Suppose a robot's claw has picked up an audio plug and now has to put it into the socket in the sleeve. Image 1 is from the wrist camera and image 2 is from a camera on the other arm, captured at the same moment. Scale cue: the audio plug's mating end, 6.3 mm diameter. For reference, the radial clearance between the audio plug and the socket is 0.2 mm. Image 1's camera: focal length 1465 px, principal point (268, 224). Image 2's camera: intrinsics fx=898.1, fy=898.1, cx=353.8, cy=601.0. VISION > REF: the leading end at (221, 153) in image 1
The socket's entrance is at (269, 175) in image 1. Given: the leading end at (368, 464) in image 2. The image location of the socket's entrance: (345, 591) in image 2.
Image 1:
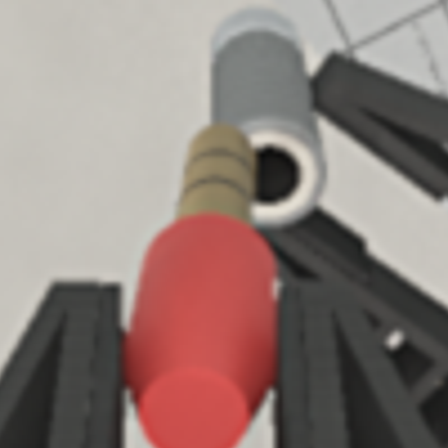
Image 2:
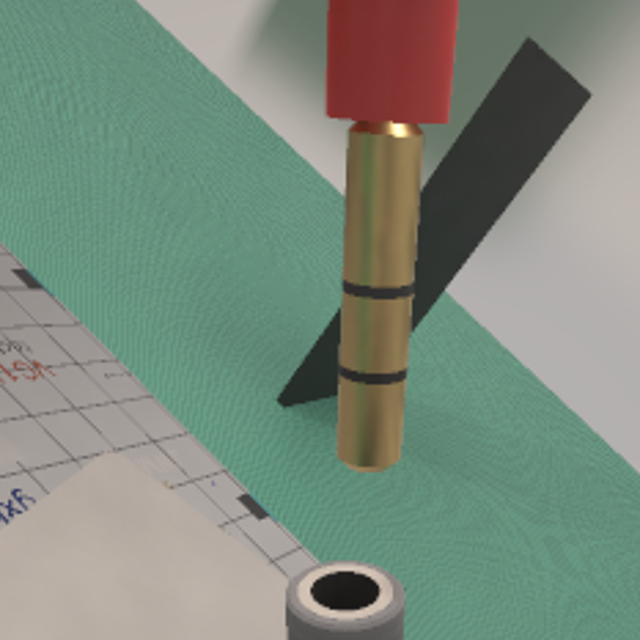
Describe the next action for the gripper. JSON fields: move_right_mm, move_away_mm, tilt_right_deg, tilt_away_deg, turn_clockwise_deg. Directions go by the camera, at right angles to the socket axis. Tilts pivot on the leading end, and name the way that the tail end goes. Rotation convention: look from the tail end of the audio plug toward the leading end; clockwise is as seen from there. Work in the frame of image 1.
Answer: {"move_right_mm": 4.5, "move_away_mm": 6.7, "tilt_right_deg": 2, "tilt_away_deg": 4, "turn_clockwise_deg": 0}
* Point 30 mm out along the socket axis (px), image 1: (283, 315)
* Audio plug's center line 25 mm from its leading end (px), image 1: (211, 252)
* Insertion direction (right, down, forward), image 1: [-0.04, -0.42, 0.91]
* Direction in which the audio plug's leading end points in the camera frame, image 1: [0.00, -0.35, 0.94]
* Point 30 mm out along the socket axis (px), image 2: (347, 277)
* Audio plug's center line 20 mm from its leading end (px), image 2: (379, 249)
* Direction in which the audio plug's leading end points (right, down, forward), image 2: [-0.04, 0.85, 0.52]
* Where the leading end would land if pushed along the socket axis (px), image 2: (366, 549)
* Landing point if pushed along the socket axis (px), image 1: (220, 116)

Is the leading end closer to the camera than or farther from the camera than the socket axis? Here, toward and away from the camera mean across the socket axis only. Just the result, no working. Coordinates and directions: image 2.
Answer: Farther

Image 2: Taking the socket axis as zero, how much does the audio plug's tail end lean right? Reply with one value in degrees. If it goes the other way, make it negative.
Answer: 2

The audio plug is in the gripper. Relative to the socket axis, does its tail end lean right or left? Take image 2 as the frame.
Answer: Right
